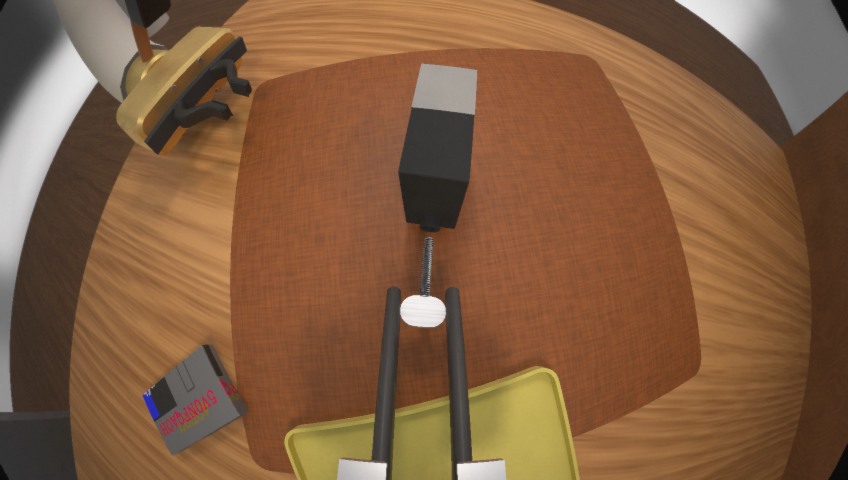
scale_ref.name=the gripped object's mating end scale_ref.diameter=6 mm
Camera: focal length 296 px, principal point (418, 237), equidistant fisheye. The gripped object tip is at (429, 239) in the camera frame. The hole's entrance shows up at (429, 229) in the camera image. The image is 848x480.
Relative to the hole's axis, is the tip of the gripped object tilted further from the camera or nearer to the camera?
further

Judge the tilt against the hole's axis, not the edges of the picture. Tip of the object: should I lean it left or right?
Right.

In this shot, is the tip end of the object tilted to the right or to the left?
It's tilted to the left.
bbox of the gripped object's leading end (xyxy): [424, 236, 434, 241]
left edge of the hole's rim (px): (424, 228)
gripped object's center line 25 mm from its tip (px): (425, 280)
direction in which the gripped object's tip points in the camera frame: [0.09, -0.87, 0.49]
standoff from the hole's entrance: 7.6 mm
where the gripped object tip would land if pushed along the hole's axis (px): (431, 226)
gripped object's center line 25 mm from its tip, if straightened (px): (422, 282)
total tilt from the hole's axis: 13°
